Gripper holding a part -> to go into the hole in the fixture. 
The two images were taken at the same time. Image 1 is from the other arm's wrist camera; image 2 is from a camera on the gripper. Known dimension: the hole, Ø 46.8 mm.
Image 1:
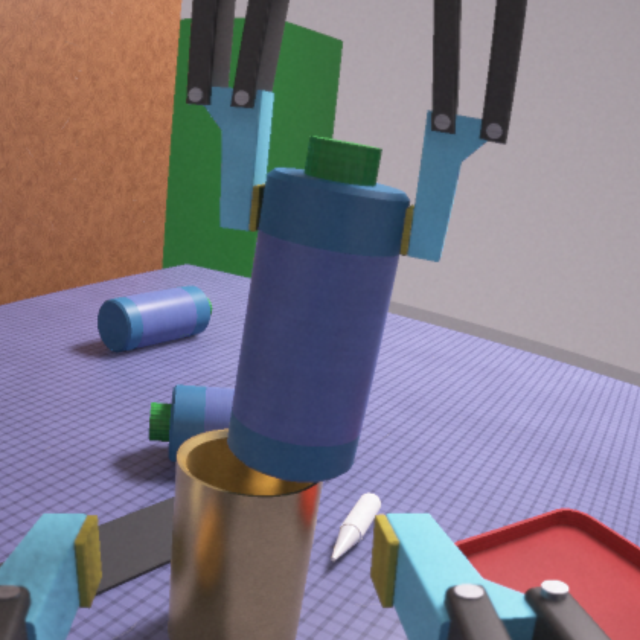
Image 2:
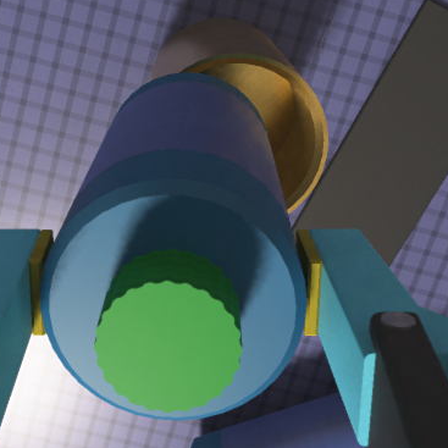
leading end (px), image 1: (290, 453)
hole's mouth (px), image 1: (251, 459)
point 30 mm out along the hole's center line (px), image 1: (259, 381)
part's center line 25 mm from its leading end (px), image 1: (302, 387)
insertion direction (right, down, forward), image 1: [-0.09, 0.89, 0.44]
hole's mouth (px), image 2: (235, 145)
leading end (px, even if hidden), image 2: (188, 150)
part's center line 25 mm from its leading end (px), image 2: (185, 178)
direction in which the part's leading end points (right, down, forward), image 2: [0.05, -0.30, 0.95]
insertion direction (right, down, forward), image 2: [0.00, -0.29, 0.96]
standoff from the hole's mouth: 6.2 mm
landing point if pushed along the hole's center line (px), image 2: (187, 144)
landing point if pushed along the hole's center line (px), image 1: (287, 468)
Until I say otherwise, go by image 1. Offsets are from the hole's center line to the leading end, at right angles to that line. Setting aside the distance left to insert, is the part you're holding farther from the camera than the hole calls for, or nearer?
Nearer
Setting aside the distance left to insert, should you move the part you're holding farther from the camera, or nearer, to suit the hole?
Farther
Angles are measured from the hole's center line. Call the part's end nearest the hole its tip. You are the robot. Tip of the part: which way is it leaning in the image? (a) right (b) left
b
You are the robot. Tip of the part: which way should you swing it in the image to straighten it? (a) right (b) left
a
